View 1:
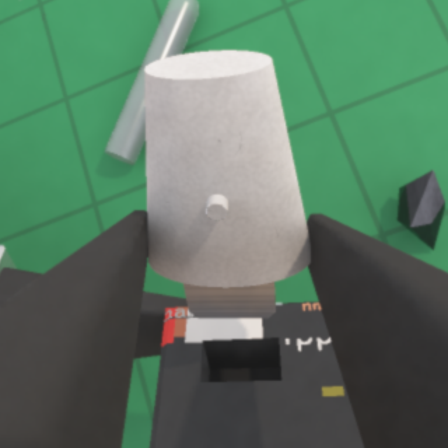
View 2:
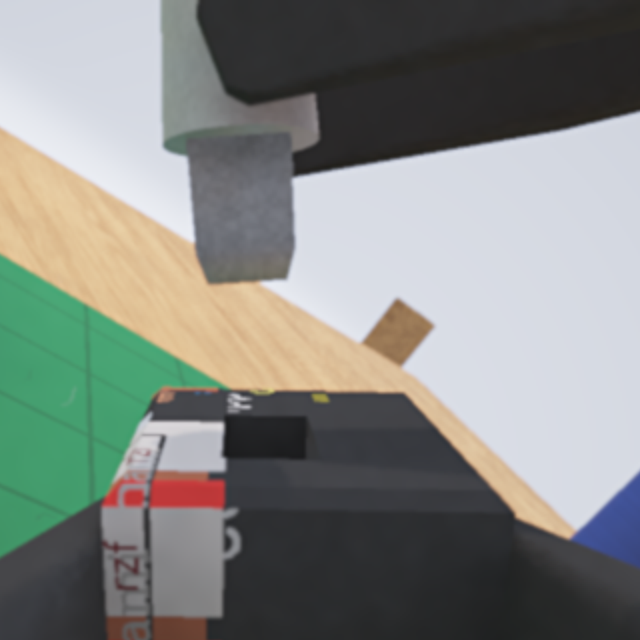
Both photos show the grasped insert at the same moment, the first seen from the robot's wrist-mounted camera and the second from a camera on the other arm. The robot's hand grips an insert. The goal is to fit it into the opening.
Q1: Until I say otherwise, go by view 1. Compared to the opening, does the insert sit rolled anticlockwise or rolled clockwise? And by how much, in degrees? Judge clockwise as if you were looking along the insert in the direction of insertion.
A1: Clockwise, 2.0 degrees
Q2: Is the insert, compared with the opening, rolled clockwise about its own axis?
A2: Yes
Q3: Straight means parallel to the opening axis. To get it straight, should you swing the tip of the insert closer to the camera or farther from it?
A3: farther
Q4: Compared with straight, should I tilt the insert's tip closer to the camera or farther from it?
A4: Farther from the camera.
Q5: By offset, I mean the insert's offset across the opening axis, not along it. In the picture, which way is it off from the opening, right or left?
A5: right
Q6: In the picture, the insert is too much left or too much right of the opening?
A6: Too much right
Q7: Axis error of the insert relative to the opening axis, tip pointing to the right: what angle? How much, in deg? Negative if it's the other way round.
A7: -1.9
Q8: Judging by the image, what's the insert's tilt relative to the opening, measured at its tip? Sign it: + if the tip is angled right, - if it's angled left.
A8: -1.9°
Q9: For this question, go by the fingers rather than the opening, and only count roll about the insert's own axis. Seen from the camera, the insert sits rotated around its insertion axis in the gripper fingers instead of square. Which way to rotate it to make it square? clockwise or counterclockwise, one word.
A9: counterclockwise
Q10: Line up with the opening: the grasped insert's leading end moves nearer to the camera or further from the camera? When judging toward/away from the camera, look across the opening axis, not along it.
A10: Nearer
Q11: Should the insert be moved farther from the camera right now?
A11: No
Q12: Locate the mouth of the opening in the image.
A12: (240, 359)
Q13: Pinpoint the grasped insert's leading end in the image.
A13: (234, 303)
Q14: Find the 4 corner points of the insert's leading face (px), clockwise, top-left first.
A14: (202, 288), (268, 288), (268, 318), (198, 318)
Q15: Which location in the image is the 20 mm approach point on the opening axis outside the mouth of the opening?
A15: (231, 305)
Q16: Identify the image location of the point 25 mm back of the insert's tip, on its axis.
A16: (223, 206)
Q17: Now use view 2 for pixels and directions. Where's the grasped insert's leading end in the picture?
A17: (249, 278)
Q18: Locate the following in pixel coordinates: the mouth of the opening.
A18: (268, 435)
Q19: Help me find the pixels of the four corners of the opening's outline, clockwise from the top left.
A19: (223, 414), (307, 416), (322, 460), (220, 458)
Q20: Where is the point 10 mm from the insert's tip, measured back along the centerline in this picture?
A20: (243, 177)
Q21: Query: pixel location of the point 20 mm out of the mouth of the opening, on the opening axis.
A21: (274, 252)
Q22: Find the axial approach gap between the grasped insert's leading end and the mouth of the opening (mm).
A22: 17.2 mm
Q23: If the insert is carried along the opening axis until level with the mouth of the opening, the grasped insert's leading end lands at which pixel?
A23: (245, 434)
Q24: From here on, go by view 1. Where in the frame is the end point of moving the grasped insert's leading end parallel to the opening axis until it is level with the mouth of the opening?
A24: (241, 349)
